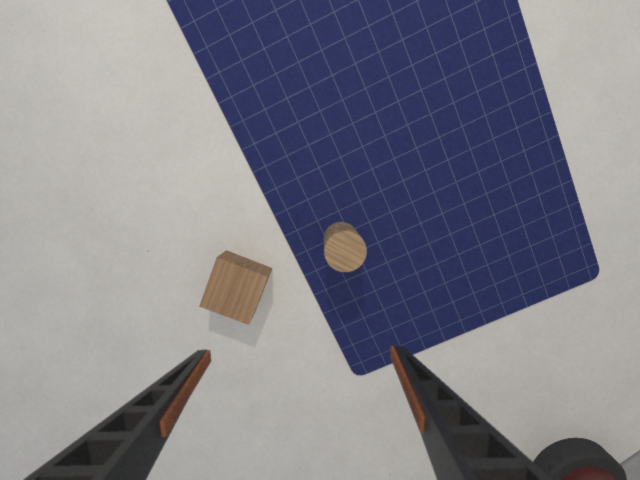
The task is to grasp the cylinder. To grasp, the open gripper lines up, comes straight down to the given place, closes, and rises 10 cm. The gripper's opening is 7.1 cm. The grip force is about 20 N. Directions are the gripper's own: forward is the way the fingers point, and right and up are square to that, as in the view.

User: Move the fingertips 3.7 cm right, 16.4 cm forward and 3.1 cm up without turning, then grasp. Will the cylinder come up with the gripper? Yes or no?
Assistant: No

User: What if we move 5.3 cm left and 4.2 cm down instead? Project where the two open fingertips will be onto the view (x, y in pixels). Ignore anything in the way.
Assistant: (94, 447) and (261, 444)

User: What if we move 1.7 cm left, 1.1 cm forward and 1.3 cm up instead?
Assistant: (176, 312) and (344, 309)

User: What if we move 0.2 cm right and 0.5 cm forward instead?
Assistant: (220, 348) and (392, 344)

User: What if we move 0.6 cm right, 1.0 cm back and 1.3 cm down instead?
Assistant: (221, 402) and (412, 398)

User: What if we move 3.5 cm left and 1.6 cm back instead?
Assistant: (92, 384) and (298, 380)

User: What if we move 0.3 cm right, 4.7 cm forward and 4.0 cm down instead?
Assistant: (252, 372) and (375, 370)
